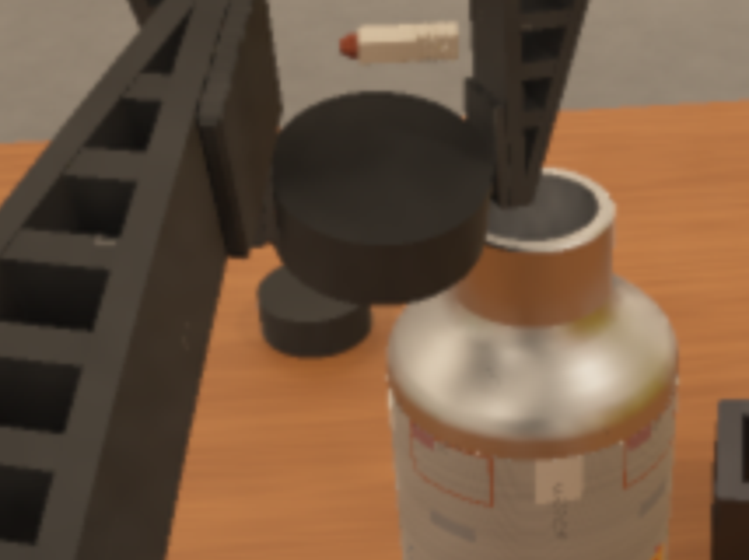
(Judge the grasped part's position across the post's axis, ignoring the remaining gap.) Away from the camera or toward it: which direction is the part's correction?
Away from the camera.

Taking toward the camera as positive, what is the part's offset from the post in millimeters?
12 mm

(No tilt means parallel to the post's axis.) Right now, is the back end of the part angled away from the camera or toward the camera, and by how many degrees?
Toward the camera, 14 degrees

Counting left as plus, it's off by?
22 mm

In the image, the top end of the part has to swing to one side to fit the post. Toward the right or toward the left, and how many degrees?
Toward the left, 5°

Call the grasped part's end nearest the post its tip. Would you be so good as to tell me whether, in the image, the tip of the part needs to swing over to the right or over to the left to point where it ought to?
It needs to swing 5° over to the right.
